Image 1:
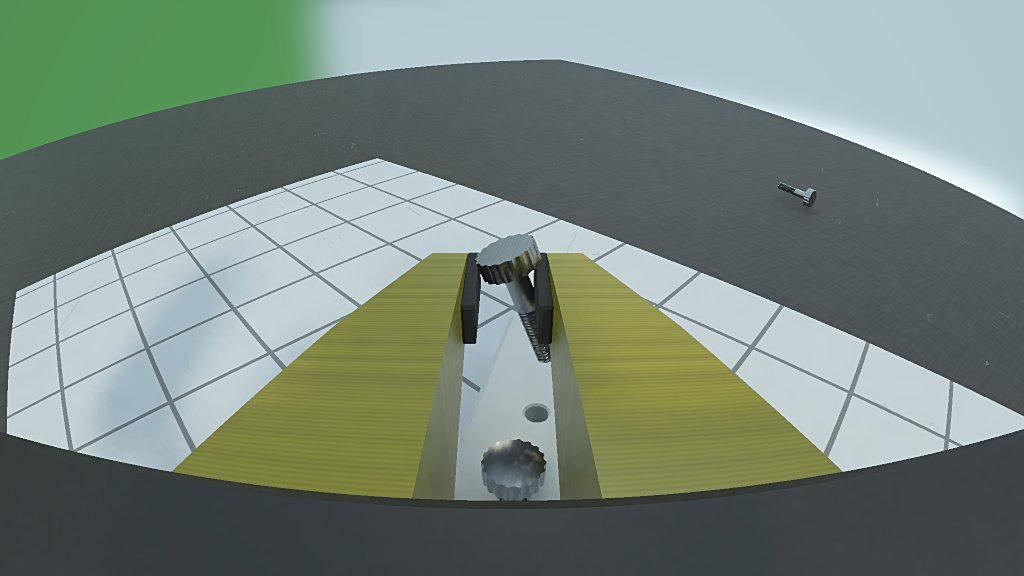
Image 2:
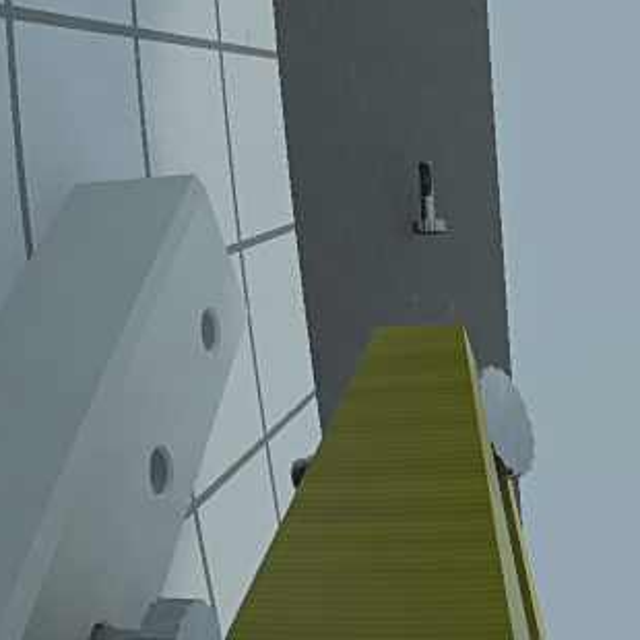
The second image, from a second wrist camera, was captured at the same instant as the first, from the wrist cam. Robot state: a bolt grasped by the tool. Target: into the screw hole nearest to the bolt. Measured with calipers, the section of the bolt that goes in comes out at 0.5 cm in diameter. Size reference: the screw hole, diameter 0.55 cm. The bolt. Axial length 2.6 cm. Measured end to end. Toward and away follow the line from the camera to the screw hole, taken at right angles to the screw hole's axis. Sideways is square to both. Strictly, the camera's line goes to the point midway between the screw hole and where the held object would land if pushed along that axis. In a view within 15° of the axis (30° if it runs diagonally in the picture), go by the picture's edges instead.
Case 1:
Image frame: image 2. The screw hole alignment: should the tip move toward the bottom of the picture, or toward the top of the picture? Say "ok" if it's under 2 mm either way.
ok

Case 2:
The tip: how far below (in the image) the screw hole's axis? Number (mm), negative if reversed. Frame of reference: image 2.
0.9

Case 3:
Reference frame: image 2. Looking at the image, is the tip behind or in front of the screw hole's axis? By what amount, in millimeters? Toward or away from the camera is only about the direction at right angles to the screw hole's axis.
behind, 1.6 mm

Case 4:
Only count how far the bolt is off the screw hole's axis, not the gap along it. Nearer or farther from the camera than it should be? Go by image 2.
farther

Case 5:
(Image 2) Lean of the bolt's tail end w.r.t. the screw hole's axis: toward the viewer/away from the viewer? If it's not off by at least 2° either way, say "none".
toward

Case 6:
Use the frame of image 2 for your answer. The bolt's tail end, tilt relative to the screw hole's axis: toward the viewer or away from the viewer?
toward
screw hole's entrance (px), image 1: (536, 412)
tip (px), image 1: (548, 356)
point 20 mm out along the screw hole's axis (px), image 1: (540, 344)
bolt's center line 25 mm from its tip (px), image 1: (507, 255)
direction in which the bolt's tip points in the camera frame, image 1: [0.35, 0.82, 0.45]
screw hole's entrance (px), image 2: (161, 471)
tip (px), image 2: (302, 479)
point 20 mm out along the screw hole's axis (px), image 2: (324, 470)
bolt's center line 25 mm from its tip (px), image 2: (496, 423)
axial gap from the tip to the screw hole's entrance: 16.9 mm
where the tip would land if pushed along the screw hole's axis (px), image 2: (167, 479)
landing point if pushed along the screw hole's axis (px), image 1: (544, 412)

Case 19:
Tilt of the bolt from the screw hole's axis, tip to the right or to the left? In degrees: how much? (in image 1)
right, 21°

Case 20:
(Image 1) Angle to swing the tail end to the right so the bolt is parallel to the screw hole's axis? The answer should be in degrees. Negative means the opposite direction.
21
